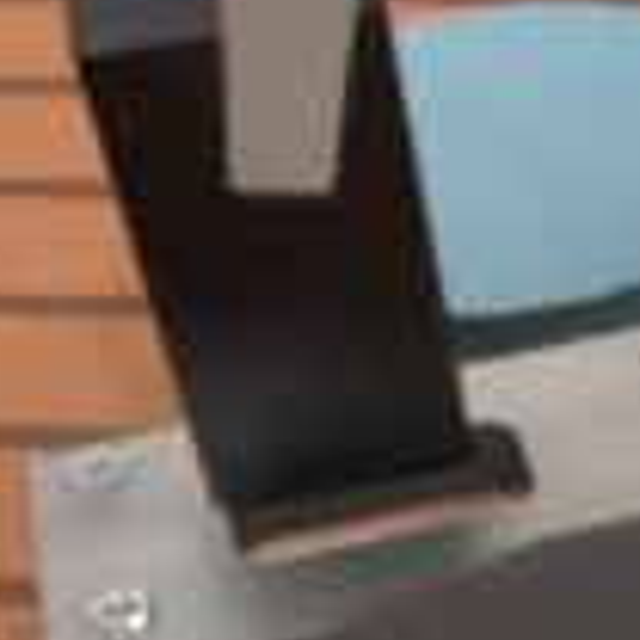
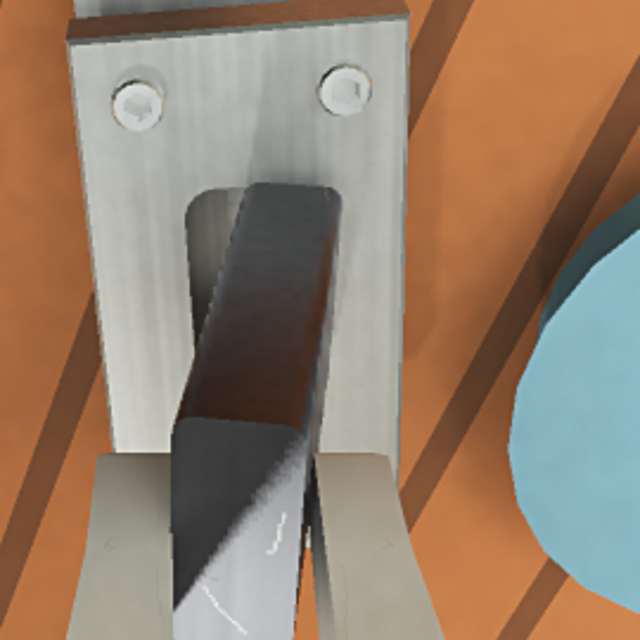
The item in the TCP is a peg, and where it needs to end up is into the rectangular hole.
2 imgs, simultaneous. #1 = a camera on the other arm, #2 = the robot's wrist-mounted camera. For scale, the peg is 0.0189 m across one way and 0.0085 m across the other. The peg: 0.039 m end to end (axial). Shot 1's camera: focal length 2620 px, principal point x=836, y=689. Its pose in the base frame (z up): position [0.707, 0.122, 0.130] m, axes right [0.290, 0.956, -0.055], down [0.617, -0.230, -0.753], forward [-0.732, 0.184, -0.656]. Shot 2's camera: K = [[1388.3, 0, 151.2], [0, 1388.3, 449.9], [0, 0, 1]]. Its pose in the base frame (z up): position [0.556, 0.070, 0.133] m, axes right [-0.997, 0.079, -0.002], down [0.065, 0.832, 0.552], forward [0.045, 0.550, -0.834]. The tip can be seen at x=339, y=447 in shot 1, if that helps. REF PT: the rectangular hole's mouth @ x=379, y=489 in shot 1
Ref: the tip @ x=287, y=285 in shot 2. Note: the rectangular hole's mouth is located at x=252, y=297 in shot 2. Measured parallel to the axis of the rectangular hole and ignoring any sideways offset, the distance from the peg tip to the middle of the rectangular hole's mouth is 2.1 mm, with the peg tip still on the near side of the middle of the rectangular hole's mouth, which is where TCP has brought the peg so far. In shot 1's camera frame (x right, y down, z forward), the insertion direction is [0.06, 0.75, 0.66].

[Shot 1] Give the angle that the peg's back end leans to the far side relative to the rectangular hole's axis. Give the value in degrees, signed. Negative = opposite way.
-9.6
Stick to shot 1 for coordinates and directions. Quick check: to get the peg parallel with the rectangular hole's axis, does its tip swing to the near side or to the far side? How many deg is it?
9.6 degrees to the near side
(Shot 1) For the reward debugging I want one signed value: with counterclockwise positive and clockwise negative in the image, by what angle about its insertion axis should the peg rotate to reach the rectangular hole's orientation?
4.5°
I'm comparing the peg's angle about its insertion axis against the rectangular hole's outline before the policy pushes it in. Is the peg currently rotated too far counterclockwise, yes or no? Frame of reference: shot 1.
No.
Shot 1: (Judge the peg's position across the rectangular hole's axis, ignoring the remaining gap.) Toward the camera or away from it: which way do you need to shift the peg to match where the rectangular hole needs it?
Toward
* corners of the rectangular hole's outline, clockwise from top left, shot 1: x=219, y=478, x=511, y=415, x=543, y=501, x=238, y=568
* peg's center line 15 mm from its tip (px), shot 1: x=299, y=290
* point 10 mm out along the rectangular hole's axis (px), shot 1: x=355, y=373
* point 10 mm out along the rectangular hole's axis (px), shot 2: x=258, y=351
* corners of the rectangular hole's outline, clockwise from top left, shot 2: x=182, y=191, x=311, y=181, x=315, y=394, x=197, y=402
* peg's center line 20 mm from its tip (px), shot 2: x=264, y=398
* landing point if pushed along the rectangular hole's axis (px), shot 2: x=285, y=274
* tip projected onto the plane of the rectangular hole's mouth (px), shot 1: x=344, y=471
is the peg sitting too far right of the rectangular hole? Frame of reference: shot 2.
yes
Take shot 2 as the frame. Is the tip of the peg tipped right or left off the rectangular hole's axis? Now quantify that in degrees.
9.4 degrees right
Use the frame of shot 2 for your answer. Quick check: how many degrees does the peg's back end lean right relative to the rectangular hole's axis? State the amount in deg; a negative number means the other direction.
-9.4
